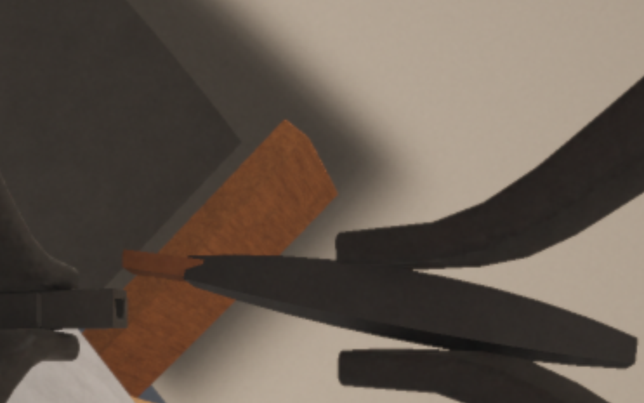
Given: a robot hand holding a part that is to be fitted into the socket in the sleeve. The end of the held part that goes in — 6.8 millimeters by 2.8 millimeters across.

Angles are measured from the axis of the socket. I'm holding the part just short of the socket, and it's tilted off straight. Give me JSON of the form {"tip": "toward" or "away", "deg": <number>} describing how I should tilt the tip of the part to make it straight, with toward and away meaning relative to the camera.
{"tip": "toward", "deg": 13}
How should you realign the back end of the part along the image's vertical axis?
Tilt it up
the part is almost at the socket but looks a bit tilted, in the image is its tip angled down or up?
its tip is angled up.
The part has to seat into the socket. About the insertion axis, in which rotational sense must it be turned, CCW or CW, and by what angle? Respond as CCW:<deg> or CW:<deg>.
CCW:11
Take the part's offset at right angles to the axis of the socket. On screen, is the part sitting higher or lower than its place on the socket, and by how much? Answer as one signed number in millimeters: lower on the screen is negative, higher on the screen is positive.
+7.8 mm
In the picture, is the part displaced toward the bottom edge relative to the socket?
No
